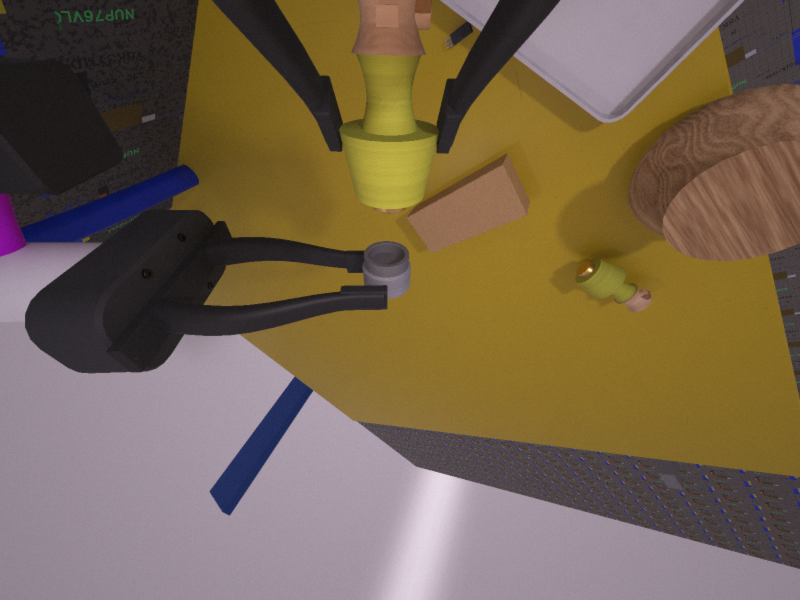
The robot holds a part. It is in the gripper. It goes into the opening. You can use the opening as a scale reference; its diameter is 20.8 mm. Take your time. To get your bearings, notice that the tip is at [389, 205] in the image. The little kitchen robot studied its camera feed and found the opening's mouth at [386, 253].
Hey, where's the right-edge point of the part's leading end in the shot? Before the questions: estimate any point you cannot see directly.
[407, 205]

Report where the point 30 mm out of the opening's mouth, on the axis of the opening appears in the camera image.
[385, 202]

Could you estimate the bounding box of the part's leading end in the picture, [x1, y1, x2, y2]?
[372, 197, 407, 213]

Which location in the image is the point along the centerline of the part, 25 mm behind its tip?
[389, 155]

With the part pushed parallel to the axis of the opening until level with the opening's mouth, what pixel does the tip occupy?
[390, 243]

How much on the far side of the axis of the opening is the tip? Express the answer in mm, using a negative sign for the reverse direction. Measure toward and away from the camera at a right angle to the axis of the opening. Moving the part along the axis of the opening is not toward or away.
10.6

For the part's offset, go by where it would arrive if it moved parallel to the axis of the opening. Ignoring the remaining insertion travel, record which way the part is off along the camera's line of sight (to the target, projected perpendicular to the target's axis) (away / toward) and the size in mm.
Away, 10.6 mm

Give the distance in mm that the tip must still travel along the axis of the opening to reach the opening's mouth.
23.8 mm

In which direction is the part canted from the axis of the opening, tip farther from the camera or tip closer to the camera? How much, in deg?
0°

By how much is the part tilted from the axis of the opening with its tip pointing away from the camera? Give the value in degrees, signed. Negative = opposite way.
0

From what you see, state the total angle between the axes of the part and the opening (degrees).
0
